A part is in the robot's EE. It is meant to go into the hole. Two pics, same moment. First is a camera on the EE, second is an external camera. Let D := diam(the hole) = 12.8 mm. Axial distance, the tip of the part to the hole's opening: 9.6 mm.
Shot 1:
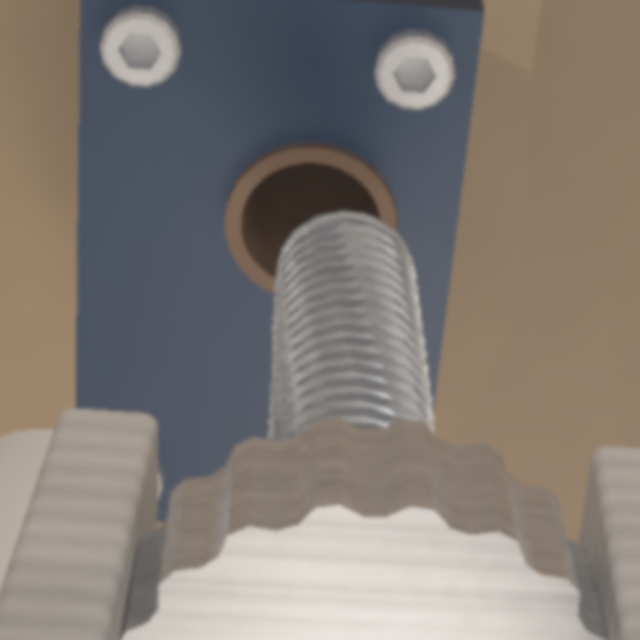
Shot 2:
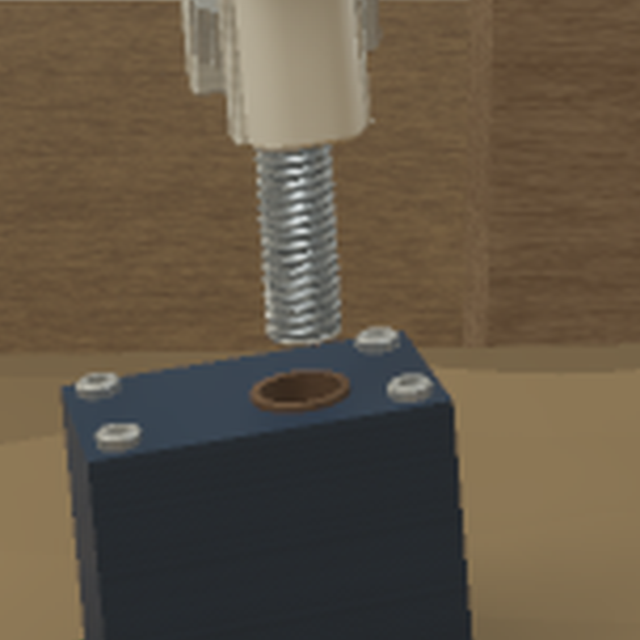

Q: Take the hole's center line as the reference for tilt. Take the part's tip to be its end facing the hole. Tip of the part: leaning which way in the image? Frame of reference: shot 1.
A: Left
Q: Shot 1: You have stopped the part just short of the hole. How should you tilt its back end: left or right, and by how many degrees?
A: Left, 2°
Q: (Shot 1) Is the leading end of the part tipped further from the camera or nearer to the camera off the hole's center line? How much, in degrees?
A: 1 degree further
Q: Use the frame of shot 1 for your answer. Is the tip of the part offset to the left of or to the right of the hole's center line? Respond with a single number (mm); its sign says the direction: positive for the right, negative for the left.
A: 3.2
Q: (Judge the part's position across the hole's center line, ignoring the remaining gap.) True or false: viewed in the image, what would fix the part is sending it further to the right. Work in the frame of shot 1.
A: False
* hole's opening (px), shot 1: (311, 226)
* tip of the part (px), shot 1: (345, 270)
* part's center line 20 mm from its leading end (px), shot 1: (350, 394)
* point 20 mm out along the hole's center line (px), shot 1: (301, 339)
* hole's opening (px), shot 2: (300, 387)
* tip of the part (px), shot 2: (304, 333)
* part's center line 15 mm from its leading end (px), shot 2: (298, 239)
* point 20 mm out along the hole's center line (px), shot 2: (289, 263)
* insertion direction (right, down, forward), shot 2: [0.08, 0.99, 0.11]
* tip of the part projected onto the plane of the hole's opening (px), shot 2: (309, 393)
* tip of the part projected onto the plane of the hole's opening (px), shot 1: (347, 220)
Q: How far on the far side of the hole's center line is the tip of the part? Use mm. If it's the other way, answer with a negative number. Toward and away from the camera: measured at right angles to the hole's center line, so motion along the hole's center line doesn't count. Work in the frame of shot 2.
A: -3.0
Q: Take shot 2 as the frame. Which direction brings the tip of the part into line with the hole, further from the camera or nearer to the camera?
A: further
